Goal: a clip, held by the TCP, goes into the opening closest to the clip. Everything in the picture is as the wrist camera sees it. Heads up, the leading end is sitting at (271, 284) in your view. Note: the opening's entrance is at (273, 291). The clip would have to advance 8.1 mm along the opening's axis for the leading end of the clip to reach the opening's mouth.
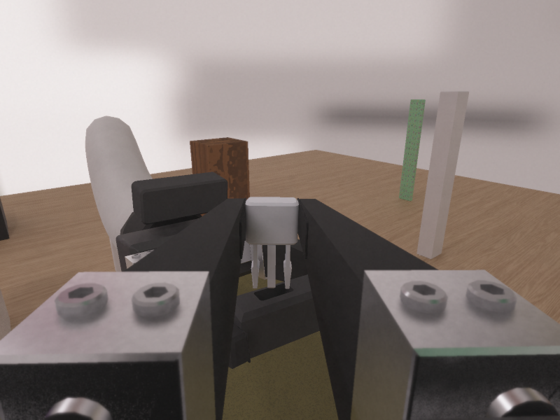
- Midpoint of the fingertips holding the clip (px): (271, 212)
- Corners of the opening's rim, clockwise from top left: (252, 292), (285, 282), (294, 290), (261, 301)
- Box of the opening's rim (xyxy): [252, 282, 294, 301]
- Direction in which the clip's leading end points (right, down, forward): [-0.02, 0.96, 0.28]
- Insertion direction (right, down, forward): [0.02, 0.95, 0.30]
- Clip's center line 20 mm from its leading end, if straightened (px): (269, 238)
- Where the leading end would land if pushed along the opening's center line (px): (271, 301)
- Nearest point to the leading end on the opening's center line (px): (273, 274)

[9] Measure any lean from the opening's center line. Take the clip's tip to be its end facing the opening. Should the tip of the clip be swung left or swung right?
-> It should be swung right.

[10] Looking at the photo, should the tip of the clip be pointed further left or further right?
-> It should be pointed further right.

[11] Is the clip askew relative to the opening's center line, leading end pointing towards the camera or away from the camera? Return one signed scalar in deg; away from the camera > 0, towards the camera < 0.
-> -1

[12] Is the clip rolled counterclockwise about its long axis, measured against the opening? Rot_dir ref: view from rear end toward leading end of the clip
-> No

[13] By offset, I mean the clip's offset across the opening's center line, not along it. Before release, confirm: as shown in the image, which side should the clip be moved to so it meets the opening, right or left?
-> Right

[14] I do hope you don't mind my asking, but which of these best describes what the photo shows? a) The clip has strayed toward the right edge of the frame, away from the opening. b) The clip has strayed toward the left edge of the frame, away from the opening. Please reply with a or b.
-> b

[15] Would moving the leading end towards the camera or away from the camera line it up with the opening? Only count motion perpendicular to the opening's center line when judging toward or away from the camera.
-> Away

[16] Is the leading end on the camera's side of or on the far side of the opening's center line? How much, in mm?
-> 7.7 mm to the camera's side
